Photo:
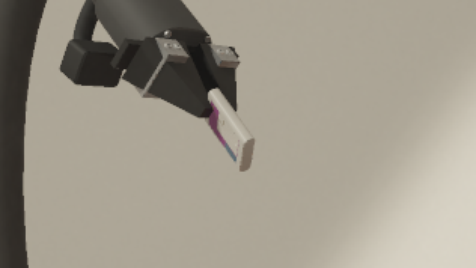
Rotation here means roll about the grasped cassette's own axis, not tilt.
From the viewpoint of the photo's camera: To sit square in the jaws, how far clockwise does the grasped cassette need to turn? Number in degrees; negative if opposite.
30
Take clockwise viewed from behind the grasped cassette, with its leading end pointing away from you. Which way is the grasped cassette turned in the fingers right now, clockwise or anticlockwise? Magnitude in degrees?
Clockwise, 30 degrees
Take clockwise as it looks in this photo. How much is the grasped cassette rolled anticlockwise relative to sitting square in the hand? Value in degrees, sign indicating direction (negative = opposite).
30
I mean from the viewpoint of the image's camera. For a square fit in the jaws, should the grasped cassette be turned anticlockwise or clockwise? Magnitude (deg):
Clockwise, 30 degrees
